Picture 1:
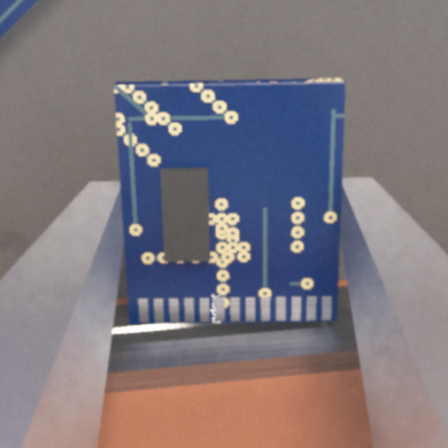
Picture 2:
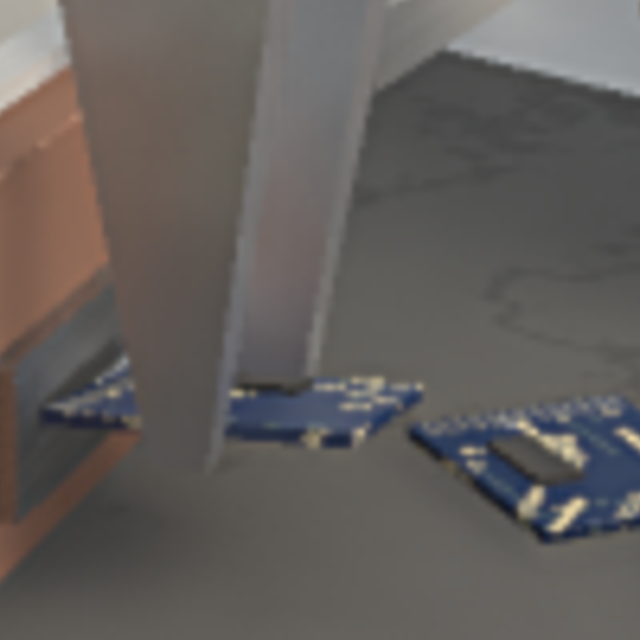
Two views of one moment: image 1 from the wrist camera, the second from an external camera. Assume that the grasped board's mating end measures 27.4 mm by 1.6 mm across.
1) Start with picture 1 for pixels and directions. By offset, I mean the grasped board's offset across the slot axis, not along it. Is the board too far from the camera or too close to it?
Too far from the camera, by 1.4 mm.
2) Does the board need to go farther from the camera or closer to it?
Closer to the camera, by 1.4 mm.
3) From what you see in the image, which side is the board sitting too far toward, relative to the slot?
The right
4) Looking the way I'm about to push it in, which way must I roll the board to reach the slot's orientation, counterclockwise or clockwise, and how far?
Counterclockwise, 9.4°.
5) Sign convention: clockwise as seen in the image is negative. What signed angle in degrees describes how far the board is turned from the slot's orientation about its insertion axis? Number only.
-9.4
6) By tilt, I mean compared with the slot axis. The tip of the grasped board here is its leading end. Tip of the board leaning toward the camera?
No
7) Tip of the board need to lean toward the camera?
Yes
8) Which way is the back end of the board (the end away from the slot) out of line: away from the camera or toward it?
Toward it
